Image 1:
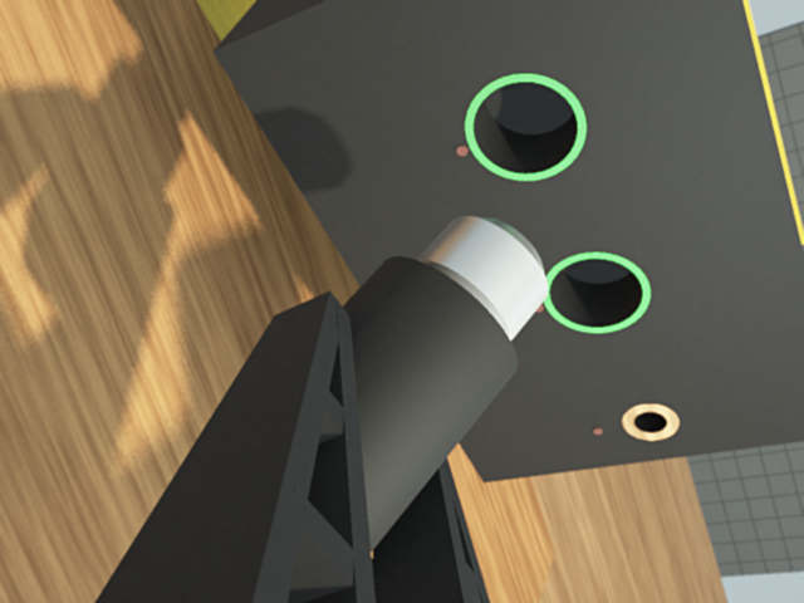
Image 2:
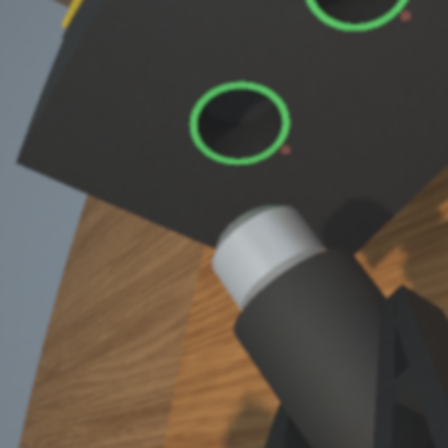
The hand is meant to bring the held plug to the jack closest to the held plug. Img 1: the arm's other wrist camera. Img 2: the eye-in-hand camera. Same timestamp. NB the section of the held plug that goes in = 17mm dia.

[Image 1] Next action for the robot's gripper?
Tilt the held plug's tail end 27° to the right and 20° nearer to the camera, pivoting on its tip. Shift the held plug 0.8 mm nearer to the camera. Then slide it straight in.
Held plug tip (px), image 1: (507, 249)
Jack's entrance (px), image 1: (524, 129)
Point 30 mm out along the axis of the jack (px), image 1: (506, 233)
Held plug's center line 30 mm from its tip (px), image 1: (371, 406)
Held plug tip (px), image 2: (248, 229)
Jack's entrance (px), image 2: (239, 124)
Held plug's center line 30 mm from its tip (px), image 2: (351, 374)
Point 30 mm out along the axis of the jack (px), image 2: (244, 222)
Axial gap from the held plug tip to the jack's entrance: 32.6 mm
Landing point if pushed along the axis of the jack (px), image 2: (242, 121)
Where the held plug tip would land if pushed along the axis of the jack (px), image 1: (526, 134)
